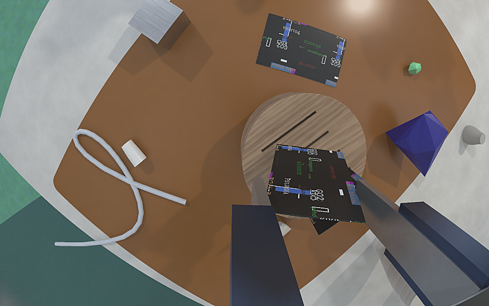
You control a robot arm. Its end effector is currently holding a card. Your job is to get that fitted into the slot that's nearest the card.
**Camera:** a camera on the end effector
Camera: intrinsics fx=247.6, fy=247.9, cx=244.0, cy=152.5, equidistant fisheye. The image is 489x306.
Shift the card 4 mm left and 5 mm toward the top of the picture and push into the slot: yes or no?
No. That move goes the wrong way. Tilt the card's tail end 14 deg right and 10 deg toward the top of the picture, pivoting on its tip. Twist it 40 deg counterclockwise, as seen from its tail end. Shift the card 4 mm left and 5 mm toward the bottom of the picture. Then push it straight in.

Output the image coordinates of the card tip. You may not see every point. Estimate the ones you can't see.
(309, 148)

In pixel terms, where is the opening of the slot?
(302, 151)

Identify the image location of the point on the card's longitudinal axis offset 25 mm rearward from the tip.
(311, 162)

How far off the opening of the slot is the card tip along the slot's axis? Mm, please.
9 mm

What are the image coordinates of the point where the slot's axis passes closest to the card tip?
(305, 153)

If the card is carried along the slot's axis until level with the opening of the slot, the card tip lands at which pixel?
(306, 145)
